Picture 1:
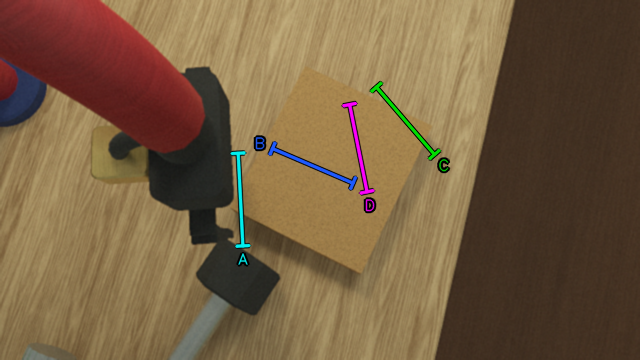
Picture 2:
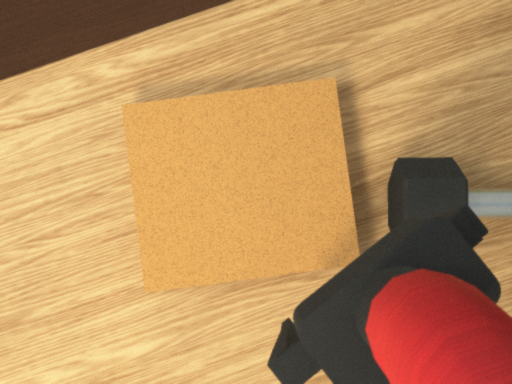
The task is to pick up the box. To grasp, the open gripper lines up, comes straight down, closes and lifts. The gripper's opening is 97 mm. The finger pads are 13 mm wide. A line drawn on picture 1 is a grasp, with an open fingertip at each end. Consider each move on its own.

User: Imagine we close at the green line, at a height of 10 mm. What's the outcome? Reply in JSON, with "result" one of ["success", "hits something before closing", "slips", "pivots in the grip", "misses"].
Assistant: {"result": "slips"}

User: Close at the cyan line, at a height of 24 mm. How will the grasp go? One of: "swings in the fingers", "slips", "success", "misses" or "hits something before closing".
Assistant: hits something before closing
